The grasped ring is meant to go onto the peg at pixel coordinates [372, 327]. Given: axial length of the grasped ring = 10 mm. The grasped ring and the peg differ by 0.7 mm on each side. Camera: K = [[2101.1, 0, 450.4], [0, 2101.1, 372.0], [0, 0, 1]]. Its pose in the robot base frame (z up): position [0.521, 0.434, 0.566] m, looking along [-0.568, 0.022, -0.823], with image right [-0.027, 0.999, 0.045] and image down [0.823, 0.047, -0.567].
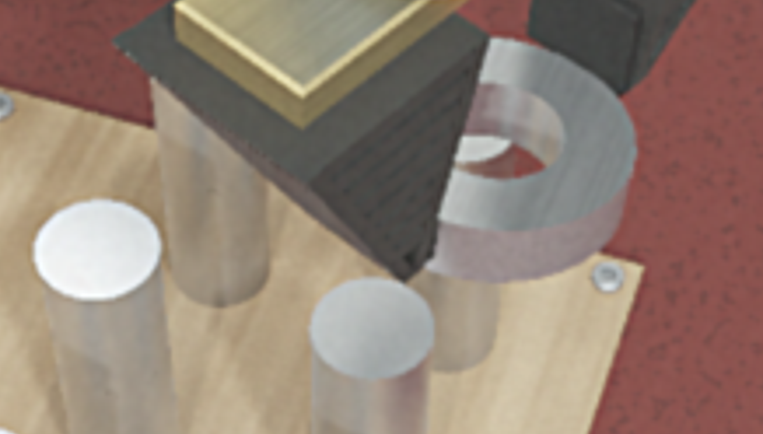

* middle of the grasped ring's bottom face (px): (484, 183)
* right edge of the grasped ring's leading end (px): (624, 197)
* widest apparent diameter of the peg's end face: 124 px
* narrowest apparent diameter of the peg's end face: 100 px
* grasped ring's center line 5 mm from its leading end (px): (488, 156)
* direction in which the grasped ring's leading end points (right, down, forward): [-0.11, 0.67, 0.74]
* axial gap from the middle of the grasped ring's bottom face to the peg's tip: 27.2 mm
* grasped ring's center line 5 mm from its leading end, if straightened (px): (486, 159)
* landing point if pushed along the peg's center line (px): (473, 300)
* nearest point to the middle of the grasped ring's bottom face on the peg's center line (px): (375, 211)
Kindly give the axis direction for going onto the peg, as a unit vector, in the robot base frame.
[0.00, 0.00, -1.00]
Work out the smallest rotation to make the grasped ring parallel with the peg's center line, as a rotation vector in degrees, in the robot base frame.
[3, 8, 0]
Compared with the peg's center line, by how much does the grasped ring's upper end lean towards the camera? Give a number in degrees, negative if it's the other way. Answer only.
-8
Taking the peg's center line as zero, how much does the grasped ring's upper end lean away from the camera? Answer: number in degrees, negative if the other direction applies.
8
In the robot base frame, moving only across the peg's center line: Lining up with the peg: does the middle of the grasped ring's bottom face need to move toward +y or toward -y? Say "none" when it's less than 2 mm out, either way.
-y
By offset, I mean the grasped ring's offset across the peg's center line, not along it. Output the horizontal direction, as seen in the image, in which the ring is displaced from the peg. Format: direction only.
right
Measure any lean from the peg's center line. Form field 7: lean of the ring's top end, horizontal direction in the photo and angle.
Right, 3°
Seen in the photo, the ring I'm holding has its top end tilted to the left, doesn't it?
No
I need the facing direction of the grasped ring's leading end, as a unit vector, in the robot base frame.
[0.14, -0.06, -0.99]
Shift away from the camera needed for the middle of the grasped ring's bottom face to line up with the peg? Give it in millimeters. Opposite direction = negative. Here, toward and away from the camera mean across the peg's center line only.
-6.0
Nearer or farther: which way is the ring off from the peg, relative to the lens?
Farther
